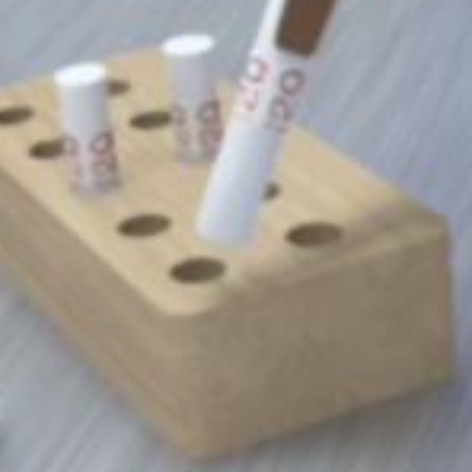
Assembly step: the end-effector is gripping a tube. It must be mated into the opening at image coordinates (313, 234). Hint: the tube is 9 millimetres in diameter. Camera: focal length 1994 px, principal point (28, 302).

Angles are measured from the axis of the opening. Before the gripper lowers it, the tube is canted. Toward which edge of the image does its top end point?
Right

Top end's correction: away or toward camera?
toward

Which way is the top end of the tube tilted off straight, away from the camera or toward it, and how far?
Away from the camera, 15.4 degrees

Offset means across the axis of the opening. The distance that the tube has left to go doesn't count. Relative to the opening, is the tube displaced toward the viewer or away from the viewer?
Toward the viewer

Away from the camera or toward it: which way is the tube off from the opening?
toward

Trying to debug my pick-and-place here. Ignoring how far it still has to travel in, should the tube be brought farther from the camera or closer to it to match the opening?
Farther

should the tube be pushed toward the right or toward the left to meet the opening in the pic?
toward the right

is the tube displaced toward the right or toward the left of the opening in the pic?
toward the left
